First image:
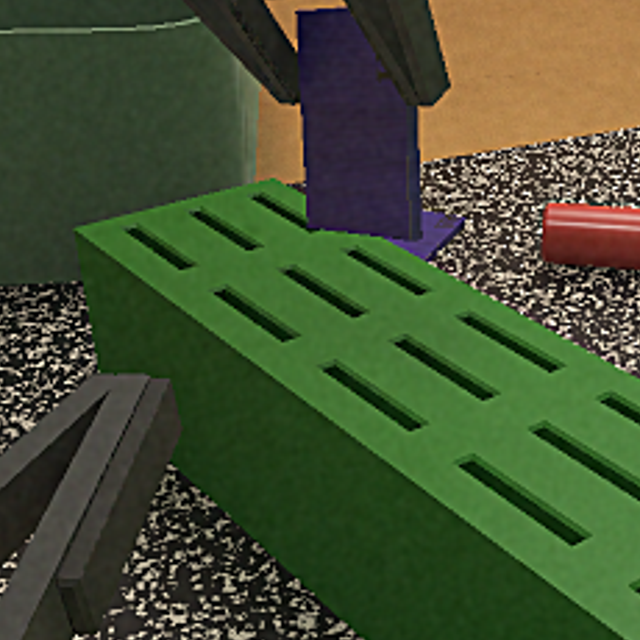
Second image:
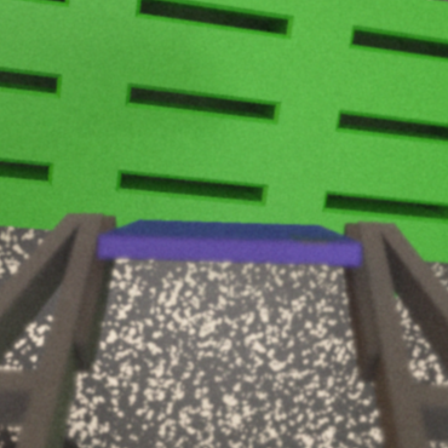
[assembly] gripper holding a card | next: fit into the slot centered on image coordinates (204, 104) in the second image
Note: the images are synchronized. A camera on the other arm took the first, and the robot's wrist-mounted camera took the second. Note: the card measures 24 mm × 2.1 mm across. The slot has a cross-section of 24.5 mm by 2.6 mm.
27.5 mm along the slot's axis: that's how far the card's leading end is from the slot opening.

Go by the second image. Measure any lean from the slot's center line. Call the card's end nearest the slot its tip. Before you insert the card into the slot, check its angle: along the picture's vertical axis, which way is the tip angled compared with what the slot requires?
Down
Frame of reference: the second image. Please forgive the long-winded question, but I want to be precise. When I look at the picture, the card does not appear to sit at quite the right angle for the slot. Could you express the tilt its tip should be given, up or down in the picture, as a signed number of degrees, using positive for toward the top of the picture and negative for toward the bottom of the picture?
+11°
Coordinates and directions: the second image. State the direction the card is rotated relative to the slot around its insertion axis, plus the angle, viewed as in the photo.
counterclockwise, 5°
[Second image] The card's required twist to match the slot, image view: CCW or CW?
CW
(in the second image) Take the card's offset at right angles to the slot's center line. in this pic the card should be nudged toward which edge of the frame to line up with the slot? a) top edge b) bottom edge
a
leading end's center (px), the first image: (362, 233)
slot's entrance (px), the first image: (442, 365)
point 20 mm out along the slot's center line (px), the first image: (440, 254)
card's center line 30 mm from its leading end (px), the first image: (353, 21)
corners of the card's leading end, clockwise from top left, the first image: (307, 228), (318, 227), (422, 239), (411, 241)
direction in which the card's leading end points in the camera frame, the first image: [0.01, 0.97, 0.23]
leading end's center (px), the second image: (229, 229)
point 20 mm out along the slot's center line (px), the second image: (230, 116)
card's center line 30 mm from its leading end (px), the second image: (229, 249)
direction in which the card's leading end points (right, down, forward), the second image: [0.02, -0.02, 1.00]
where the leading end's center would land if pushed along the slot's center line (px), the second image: (194, 189)
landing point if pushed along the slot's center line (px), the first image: (370, 394)
